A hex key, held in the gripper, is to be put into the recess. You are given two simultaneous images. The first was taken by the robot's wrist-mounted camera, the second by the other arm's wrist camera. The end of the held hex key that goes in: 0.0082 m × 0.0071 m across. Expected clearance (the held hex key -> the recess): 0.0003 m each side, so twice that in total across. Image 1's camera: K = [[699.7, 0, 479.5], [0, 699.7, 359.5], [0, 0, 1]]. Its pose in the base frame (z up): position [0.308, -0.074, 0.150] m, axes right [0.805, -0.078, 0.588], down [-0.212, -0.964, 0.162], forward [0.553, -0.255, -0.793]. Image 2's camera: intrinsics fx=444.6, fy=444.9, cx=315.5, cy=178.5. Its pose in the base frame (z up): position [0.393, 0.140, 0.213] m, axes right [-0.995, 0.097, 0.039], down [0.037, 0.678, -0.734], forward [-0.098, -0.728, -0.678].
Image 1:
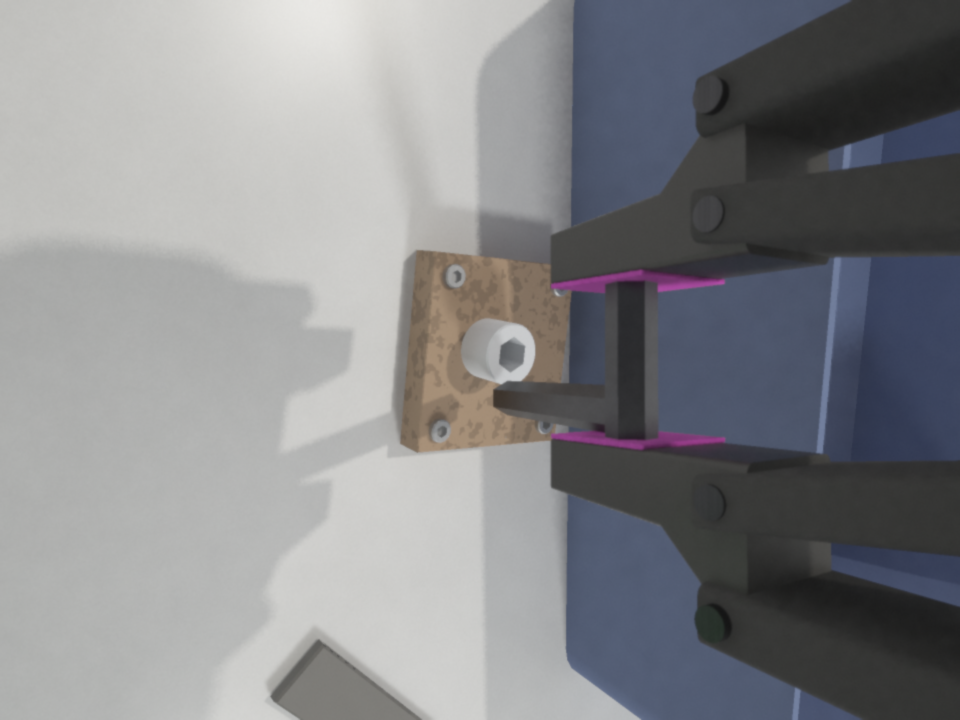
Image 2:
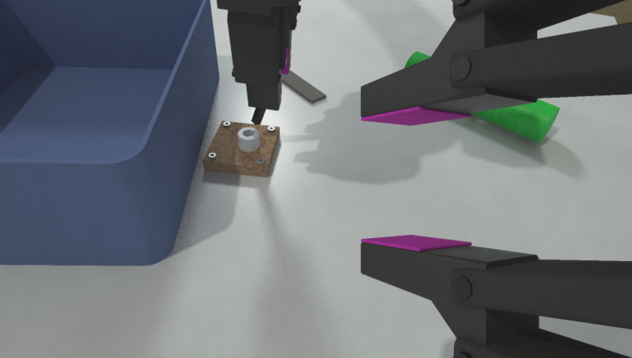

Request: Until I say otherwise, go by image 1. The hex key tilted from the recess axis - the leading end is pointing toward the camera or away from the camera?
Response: away
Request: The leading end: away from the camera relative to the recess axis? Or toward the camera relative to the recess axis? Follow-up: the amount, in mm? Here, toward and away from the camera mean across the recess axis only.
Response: toward, 1.3 mm
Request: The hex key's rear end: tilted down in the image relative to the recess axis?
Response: no
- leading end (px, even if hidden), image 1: (506, 397)
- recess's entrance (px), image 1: (512, 354)
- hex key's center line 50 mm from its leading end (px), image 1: (607, 409)
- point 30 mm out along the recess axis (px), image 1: (601, 377)
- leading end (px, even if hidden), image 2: (256, 121)
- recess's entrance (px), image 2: (248, 133)
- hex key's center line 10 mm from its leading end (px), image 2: (259, 112)
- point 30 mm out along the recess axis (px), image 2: (245, 96)
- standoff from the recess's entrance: 4.0 mm
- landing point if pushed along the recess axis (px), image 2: (256, 125)
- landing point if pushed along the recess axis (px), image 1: (496, 394)
